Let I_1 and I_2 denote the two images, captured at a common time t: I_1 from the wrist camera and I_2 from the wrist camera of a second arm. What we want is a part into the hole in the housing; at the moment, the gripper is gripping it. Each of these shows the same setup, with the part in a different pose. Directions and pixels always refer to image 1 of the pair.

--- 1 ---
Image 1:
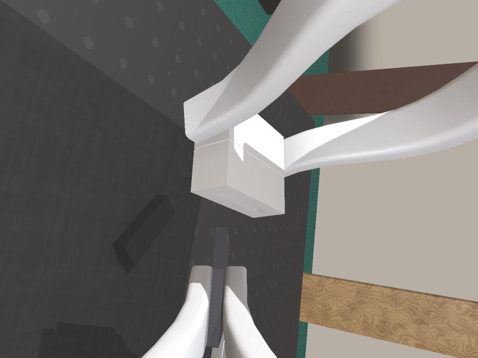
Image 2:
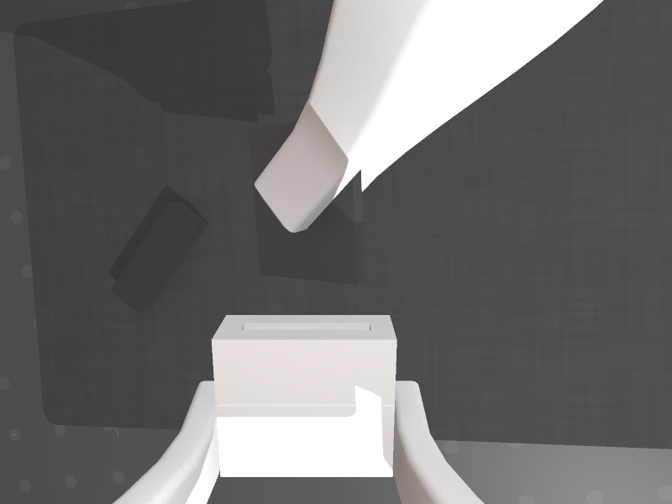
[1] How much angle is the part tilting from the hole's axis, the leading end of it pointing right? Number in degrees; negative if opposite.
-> 1.5
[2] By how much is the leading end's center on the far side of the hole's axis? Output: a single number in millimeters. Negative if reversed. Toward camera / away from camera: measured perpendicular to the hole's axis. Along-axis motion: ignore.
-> 3.8
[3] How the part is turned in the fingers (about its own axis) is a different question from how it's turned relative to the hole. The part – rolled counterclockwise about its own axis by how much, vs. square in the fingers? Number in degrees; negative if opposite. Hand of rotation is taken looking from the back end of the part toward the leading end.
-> 0.1

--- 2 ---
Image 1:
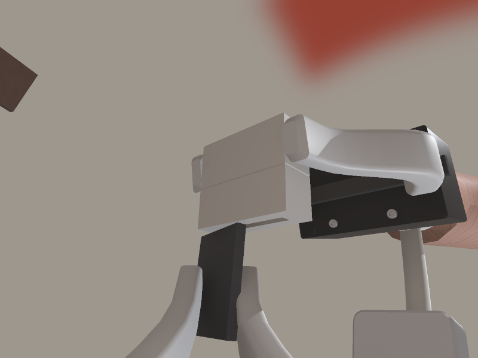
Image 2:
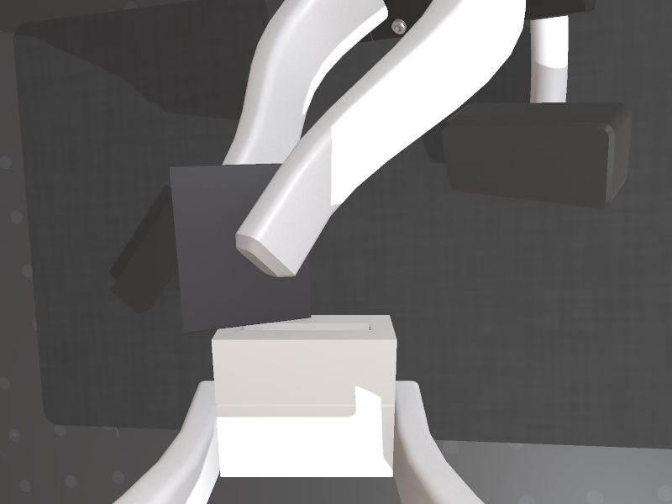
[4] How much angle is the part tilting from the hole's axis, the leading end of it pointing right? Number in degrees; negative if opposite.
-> 3.5
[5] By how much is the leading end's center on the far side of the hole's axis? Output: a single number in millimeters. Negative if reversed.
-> 8.3
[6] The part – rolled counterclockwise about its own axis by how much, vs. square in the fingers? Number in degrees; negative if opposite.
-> -30.1

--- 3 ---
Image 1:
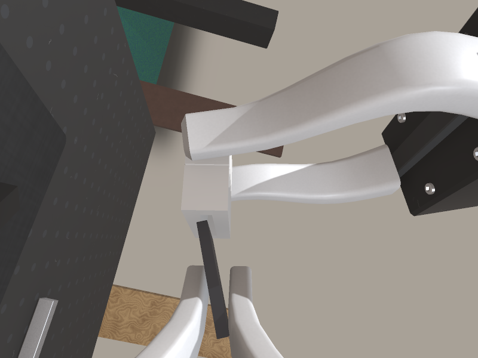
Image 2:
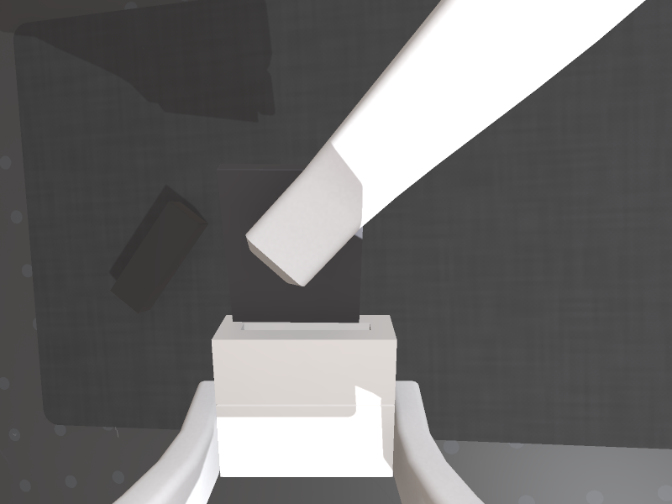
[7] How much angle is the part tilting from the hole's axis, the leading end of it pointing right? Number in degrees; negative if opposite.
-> -13.1
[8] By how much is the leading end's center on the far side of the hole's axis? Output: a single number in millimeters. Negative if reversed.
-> 2.4
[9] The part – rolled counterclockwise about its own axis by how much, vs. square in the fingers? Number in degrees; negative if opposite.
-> 0.1

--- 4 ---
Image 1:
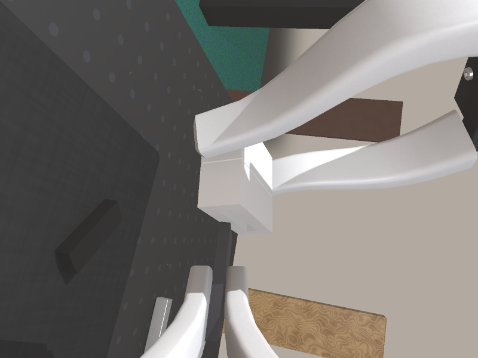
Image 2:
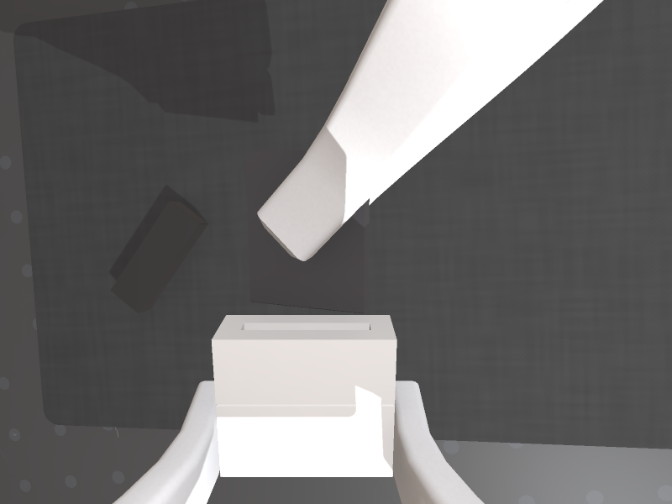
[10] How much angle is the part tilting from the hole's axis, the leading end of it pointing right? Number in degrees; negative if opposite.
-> 4.1
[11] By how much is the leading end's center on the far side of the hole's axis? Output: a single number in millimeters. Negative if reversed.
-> 1.7
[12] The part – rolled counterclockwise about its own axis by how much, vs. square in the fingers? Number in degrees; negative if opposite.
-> 0.1

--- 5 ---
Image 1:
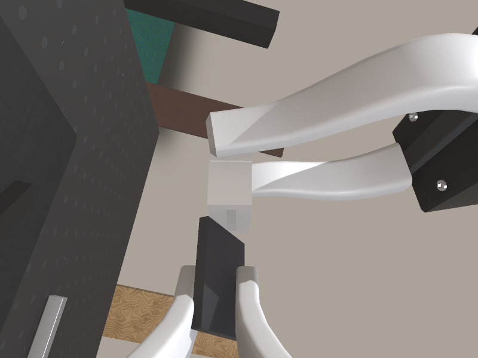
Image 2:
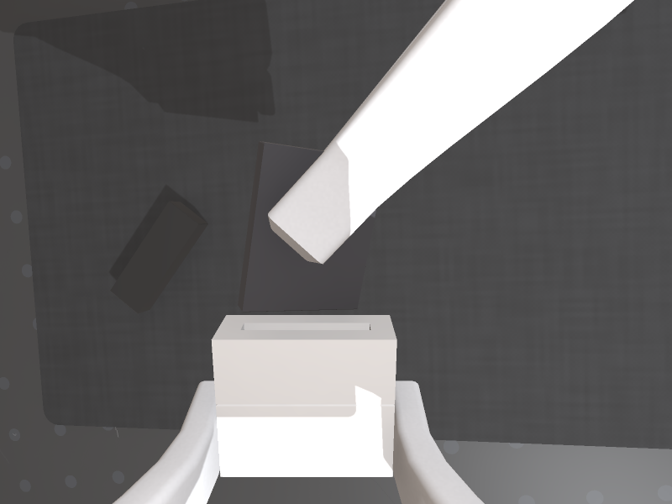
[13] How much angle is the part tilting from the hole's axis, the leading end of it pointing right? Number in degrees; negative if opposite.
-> 0.2
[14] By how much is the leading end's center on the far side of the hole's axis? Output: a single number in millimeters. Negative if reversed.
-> 1.6
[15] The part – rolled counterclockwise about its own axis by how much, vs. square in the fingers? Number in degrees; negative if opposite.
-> 26.9
